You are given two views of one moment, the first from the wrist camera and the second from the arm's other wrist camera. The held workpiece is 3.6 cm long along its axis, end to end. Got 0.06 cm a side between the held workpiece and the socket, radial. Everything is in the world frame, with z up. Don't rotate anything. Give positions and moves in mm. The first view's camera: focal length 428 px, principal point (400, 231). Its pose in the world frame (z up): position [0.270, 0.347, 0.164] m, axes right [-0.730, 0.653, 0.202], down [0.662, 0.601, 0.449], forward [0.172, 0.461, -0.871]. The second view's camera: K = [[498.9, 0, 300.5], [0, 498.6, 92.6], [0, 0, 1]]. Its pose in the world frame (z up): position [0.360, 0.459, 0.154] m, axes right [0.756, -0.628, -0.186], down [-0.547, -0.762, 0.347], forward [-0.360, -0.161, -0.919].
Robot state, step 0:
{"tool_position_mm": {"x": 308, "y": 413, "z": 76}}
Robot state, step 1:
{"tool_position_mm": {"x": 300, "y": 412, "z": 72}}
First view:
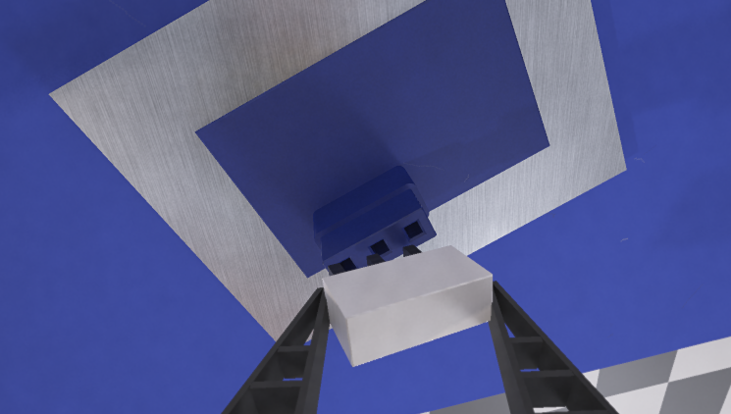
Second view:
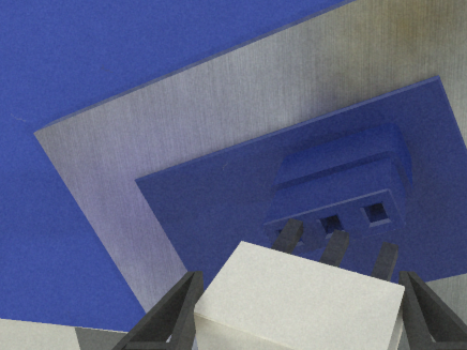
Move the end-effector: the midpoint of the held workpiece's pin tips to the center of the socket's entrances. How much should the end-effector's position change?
{"x": -3, "y": 2, "z": -5}
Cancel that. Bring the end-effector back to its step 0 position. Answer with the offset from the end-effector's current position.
{"x": 8, "y": 1, "z": 4}
